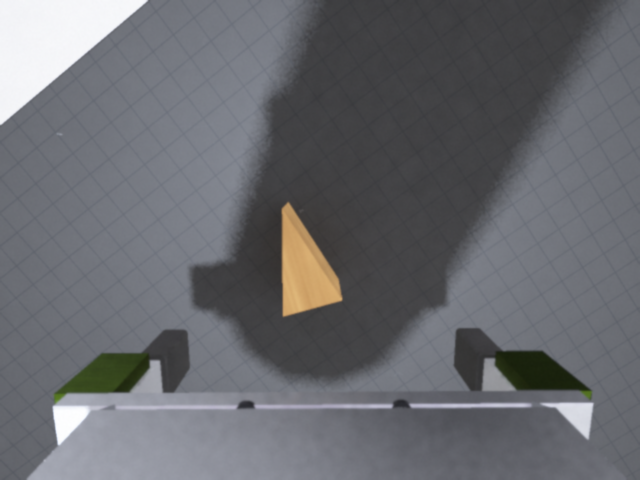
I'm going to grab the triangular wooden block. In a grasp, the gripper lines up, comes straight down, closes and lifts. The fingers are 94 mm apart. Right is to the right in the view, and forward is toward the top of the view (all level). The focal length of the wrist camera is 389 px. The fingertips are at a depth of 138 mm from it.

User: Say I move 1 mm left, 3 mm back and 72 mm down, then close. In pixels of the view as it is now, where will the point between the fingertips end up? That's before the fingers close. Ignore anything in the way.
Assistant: (319, 293)

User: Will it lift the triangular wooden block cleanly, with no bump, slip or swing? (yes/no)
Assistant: yes
